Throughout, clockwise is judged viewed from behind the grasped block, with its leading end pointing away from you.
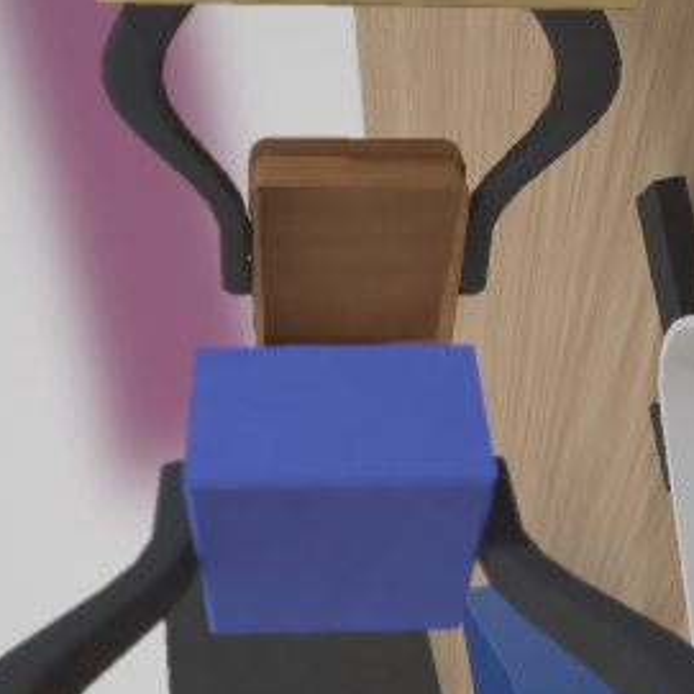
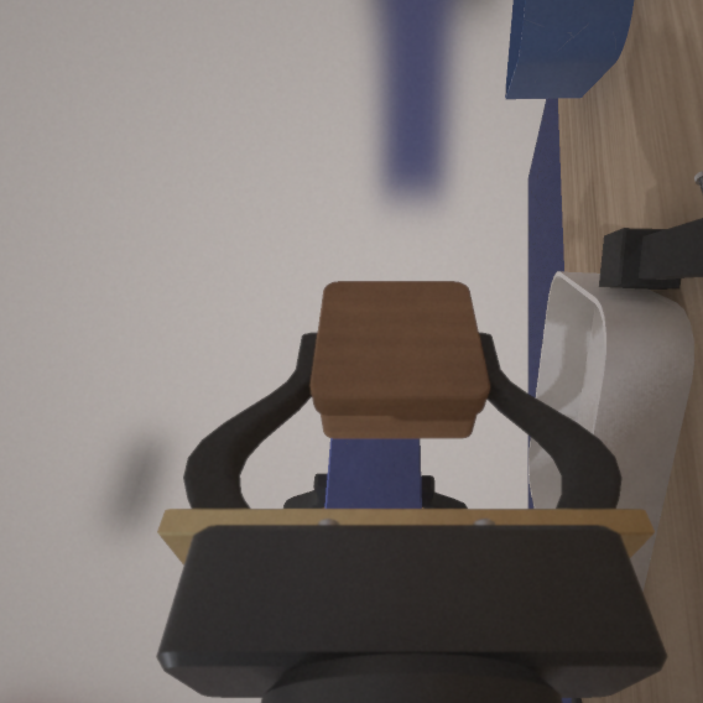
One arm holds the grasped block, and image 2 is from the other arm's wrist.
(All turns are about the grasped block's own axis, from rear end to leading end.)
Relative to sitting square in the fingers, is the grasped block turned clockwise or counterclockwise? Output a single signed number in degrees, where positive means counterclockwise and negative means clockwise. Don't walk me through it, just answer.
0
